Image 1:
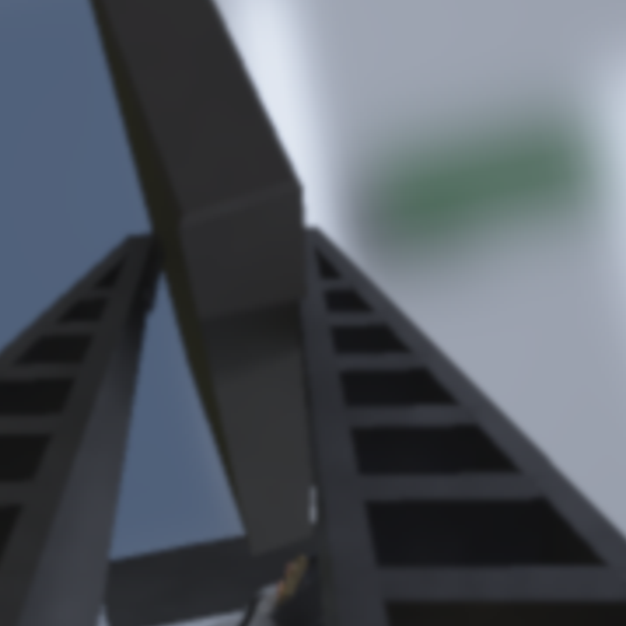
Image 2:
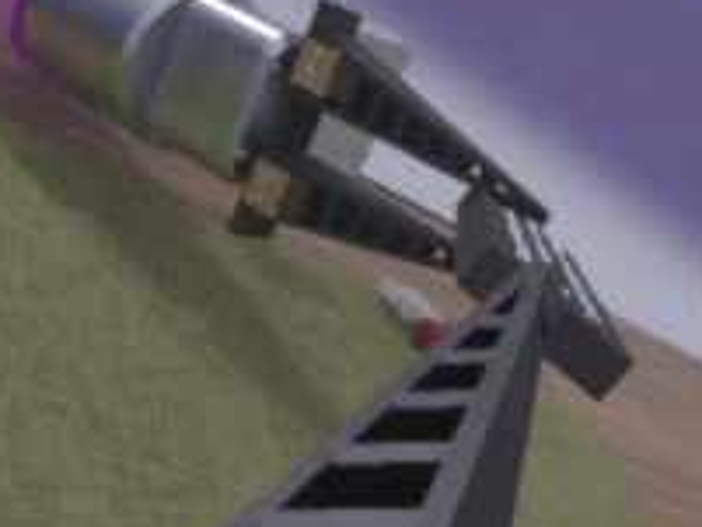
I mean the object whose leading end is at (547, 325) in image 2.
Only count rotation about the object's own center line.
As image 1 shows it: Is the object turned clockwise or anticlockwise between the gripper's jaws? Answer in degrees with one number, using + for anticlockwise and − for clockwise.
18
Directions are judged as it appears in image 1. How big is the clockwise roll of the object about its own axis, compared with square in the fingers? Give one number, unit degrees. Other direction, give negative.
-18
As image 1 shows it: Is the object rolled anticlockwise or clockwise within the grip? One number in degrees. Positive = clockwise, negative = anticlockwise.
-18
